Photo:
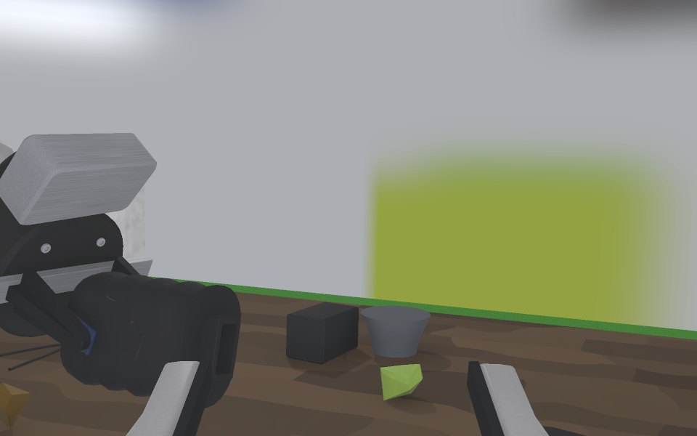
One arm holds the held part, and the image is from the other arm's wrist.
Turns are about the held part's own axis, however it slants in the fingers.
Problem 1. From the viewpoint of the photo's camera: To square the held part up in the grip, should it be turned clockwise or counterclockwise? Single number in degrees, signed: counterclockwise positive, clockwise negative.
13
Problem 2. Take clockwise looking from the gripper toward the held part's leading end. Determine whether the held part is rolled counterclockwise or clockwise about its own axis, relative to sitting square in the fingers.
counterclockwise
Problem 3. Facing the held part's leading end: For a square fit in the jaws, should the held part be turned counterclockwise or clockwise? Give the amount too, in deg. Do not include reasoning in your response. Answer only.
counterclockwise, 13 deg
